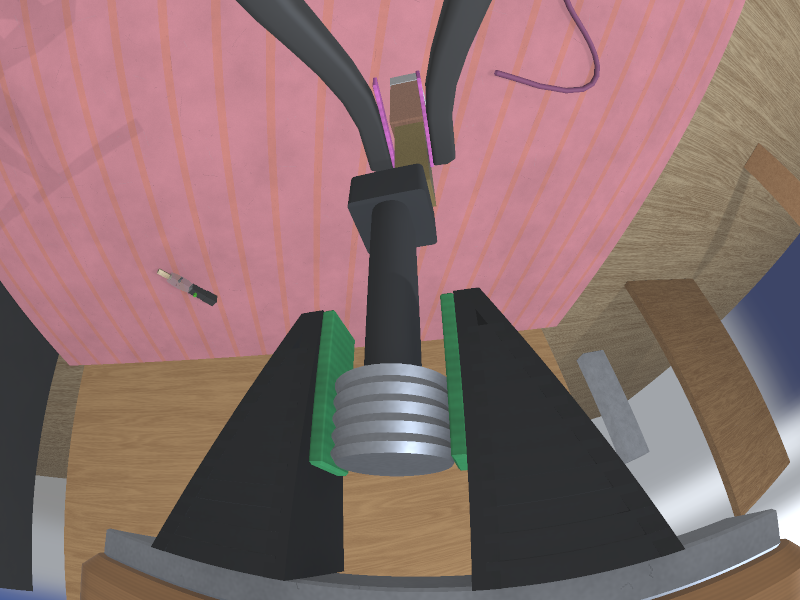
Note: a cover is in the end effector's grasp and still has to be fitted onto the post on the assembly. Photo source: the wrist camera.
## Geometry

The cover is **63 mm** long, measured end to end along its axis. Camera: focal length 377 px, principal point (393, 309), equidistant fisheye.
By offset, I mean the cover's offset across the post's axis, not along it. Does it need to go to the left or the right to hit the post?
right

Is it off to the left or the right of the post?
left

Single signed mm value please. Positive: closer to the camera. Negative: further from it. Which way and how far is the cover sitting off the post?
7.9
